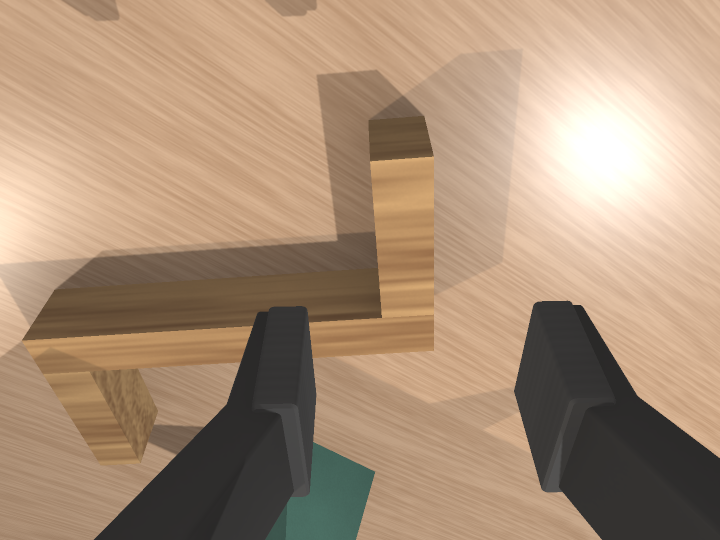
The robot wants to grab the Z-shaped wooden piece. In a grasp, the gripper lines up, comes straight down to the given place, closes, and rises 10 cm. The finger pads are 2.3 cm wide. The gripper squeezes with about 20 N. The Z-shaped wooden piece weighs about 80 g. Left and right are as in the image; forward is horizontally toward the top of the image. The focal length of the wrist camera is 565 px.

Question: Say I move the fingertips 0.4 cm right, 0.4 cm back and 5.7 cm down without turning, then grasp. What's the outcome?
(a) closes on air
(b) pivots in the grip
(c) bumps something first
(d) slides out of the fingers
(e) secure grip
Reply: a

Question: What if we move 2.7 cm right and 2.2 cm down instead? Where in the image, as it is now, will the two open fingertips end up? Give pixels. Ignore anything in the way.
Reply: (438, 282) and (620, 278)

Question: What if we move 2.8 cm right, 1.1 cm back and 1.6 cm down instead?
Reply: (442, 333) and (620, 330)

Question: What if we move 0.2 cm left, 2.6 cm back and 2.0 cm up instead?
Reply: (300, 522) and (510, 518)

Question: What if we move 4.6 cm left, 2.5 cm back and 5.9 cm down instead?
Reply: (175, 270) and (310, 267)

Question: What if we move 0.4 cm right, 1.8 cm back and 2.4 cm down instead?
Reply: (339, 335) and (504, 331)

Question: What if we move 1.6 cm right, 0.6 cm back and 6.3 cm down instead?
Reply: (383, 207) and (525, 204)

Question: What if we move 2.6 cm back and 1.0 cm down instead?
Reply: (320, 396) and (493, 393)
